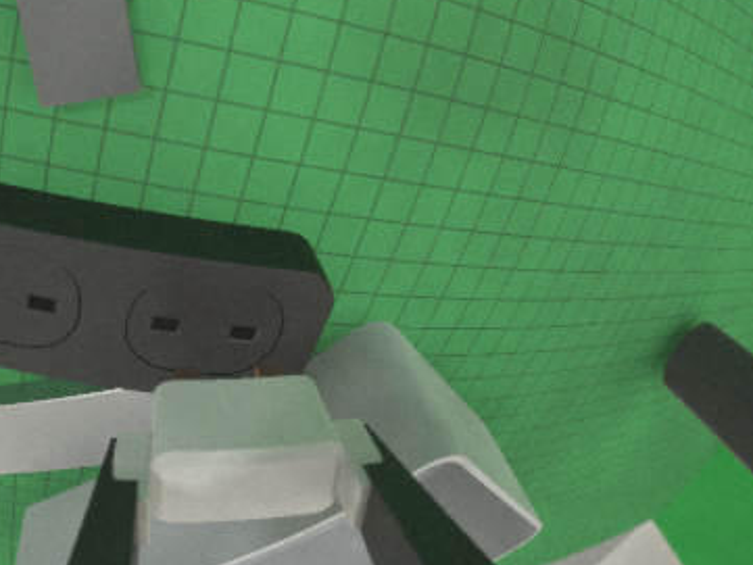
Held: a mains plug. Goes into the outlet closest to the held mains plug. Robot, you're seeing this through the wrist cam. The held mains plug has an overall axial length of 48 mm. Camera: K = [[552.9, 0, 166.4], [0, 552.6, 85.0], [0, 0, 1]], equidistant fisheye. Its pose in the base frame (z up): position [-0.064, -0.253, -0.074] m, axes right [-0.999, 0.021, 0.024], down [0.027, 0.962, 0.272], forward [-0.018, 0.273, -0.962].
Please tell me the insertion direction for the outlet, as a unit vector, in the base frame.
[0.00, 0.00, -1.00]

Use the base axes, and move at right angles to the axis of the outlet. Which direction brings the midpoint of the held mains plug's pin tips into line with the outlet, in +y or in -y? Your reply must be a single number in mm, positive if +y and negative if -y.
-7

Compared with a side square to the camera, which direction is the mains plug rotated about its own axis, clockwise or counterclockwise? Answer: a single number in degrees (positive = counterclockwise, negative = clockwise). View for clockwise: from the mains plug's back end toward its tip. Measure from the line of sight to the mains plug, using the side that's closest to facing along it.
-10

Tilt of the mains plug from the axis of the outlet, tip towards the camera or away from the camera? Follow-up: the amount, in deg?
13° away

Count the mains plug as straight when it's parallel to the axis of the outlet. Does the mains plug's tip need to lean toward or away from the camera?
It needs to lean toward the camera.

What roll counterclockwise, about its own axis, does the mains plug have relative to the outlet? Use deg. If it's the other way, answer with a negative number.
11

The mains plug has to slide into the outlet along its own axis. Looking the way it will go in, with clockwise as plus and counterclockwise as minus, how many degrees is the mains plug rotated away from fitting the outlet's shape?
-11°

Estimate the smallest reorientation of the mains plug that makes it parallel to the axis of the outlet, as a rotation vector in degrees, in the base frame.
[-13, -1, 0]

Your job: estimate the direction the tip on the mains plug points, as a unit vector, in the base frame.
[-0.02, 0.23, -0.97]

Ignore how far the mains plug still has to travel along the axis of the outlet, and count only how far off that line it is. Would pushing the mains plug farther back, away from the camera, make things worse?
Yes
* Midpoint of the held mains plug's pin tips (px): (226, 371)
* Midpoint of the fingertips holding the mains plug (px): (240, 451)
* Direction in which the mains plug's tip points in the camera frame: [0.00, -0.04, 1.00]
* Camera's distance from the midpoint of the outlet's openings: 15.6 cm
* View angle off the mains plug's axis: 33°
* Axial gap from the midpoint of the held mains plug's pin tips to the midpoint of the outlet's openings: 9 mm
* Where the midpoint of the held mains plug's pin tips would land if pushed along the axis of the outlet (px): (222, 348)
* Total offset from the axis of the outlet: 9 mm
